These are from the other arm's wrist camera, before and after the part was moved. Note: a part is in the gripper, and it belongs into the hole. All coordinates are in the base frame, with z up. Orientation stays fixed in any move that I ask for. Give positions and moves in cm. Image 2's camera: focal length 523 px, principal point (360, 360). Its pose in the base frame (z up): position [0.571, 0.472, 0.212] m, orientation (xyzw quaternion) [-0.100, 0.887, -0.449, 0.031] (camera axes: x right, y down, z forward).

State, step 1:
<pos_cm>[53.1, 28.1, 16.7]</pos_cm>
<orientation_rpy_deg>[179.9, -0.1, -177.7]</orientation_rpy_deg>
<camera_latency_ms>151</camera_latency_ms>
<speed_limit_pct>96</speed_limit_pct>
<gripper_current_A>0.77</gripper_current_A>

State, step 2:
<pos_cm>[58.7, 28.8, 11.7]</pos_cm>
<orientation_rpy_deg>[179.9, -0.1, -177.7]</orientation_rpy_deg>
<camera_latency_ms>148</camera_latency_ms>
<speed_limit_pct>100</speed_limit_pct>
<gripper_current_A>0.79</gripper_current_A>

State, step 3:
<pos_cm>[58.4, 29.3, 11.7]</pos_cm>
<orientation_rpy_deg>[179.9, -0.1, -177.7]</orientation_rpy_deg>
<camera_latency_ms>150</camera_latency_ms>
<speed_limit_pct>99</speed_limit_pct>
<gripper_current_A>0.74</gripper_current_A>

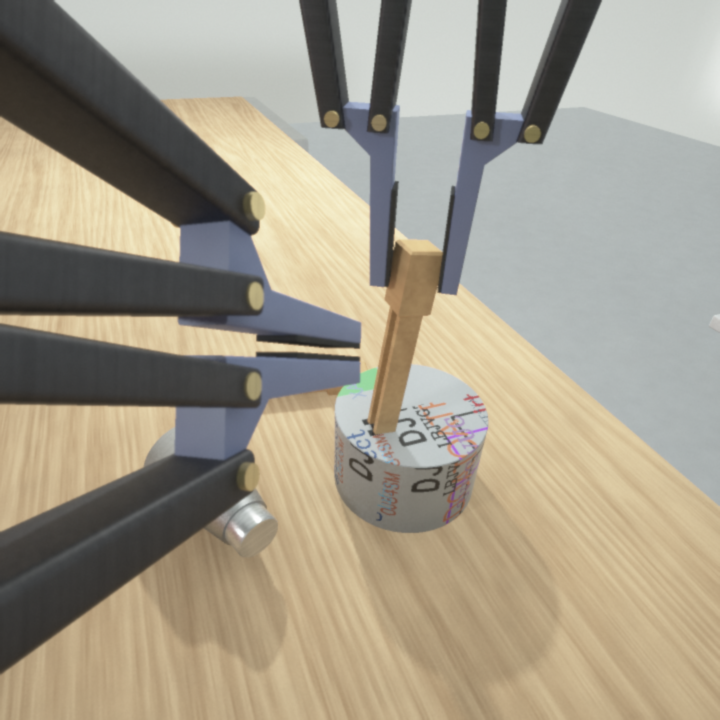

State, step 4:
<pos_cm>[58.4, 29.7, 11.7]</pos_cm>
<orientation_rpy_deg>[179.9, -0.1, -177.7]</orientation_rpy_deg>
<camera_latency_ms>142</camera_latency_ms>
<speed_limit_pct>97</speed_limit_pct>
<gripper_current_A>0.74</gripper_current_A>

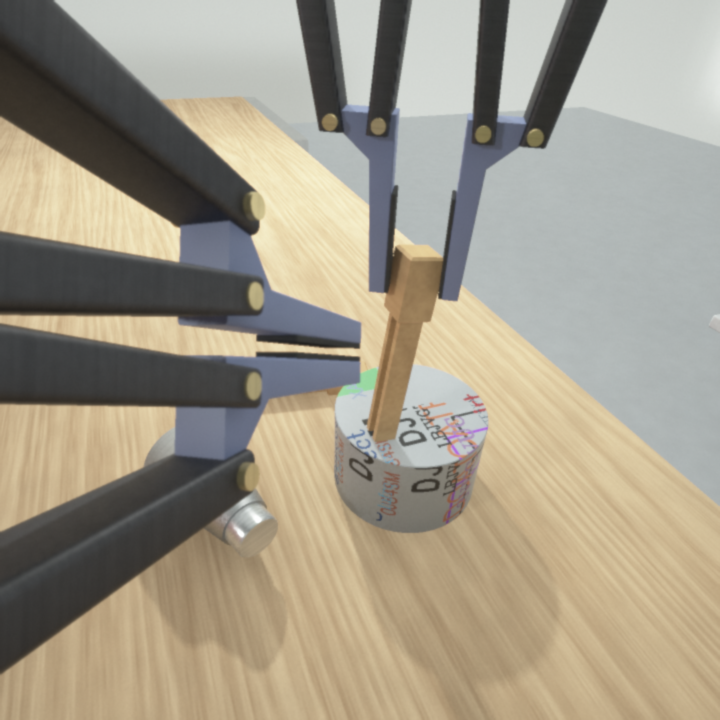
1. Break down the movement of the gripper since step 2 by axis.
[-0.3, 0.9, 0.0]
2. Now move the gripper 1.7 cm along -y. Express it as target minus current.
[0.0, -1.7, 0.0]
